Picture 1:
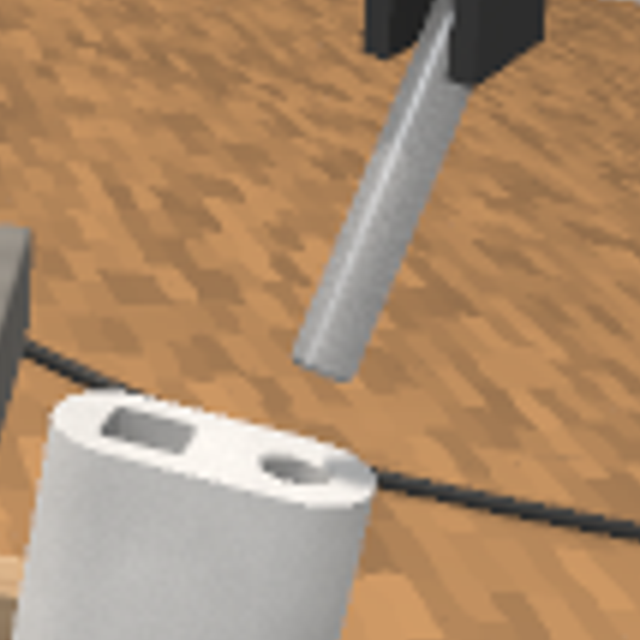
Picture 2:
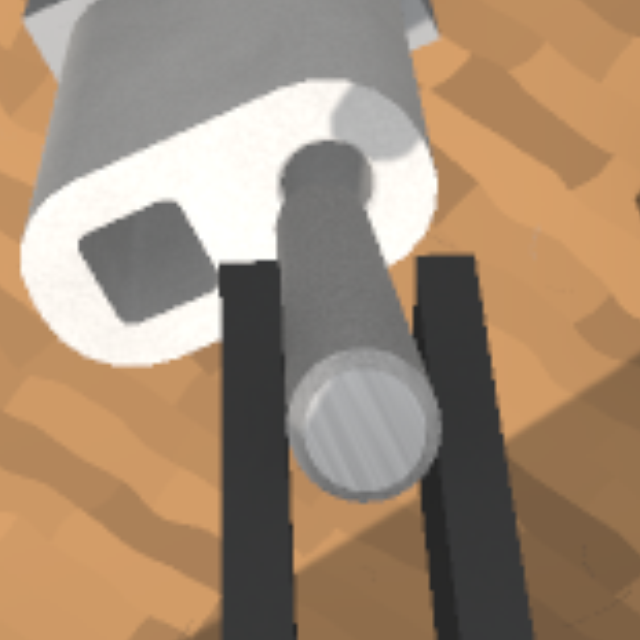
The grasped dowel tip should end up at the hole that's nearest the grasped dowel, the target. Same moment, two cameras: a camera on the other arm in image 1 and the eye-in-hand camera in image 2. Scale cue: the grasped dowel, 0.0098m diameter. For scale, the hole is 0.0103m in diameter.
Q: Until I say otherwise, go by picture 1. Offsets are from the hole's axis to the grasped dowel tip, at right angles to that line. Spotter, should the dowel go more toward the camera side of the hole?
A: Yes

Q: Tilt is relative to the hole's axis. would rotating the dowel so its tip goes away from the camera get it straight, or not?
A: yes

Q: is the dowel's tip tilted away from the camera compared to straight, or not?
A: no

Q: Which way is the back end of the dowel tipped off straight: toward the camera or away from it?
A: The back end is tipped away from the camera.

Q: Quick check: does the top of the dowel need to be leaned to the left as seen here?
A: Yes.
